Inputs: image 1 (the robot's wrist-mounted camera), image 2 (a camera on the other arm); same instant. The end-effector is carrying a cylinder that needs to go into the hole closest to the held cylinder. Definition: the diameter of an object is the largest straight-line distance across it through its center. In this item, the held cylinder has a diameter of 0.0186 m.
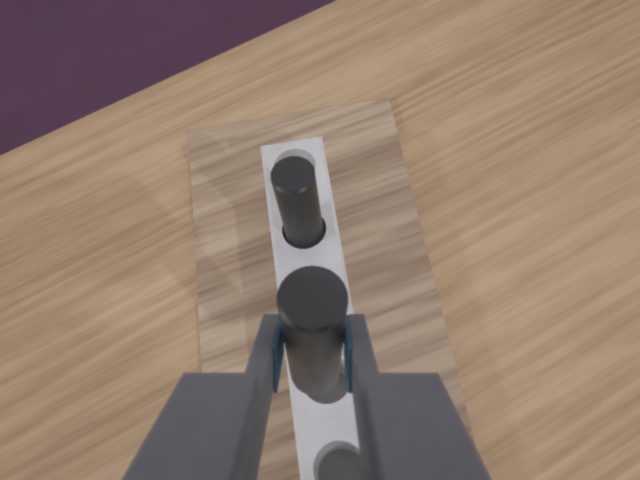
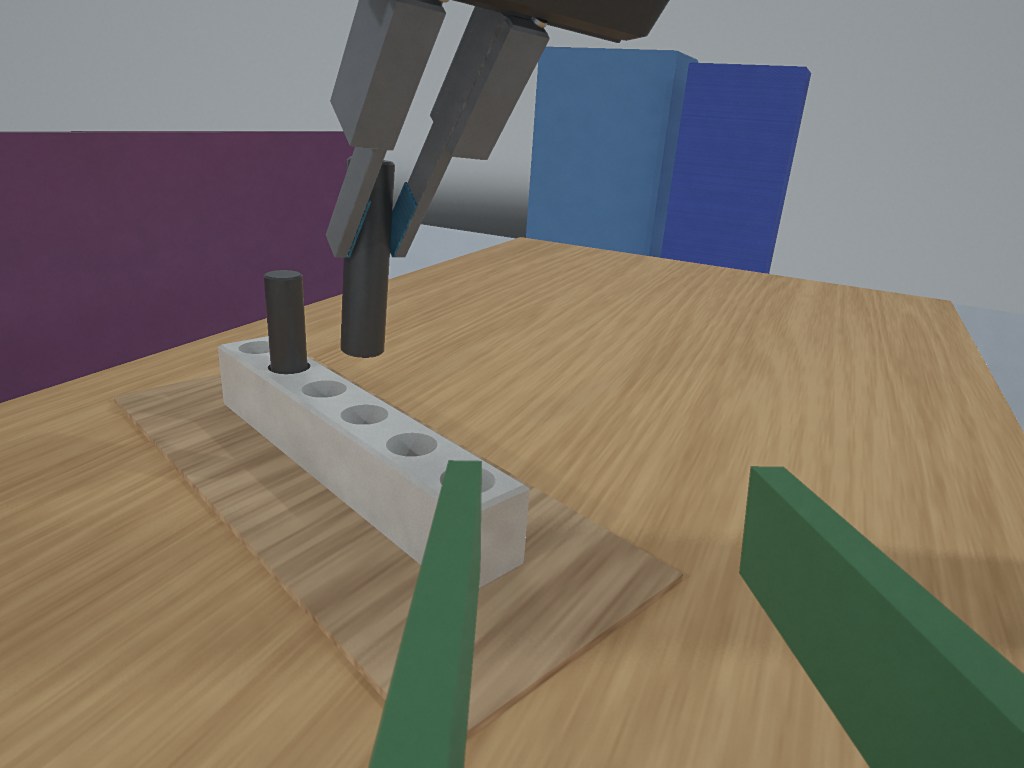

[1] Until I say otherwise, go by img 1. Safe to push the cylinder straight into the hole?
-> No. Swing the cylinder's back end 4 degrees to the left, pivoting on its lower end. Shift the cylinder 2.4 mm to the right and 4.6 mm toward the top of the picture. Then guide it straight in.
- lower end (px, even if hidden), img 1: (314, 371)
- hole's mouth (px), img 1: (326, 378)
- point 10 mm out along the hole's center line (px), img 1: (324, 372)
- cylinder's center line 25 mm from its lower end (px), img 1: (314, 353)
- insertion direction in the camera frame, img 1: [0.07, 0.44, 0.90]
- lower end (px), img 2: (362, 351)
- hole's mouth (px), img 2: (364, 414)
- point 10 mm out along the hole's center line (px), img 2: (364, 394)
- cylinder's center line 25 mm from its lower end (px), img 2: (365, 295)
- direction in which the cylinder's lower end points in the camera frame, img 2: [-0.12, 0.93, 0.34]
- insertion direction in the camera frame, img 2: [-0.06, 0.92, 0.38]
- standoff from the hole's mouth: 32.4 mm
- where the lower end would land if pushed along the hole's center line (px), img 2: (363, 419)
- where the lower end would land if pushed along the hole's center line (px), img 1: (320, 389)
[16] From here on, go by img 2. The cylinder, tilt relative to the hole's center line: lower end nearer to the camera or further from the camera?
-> nearer
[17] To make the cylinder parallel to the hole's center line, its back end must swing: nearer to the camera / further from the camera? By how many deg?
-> 2 degrees nearer
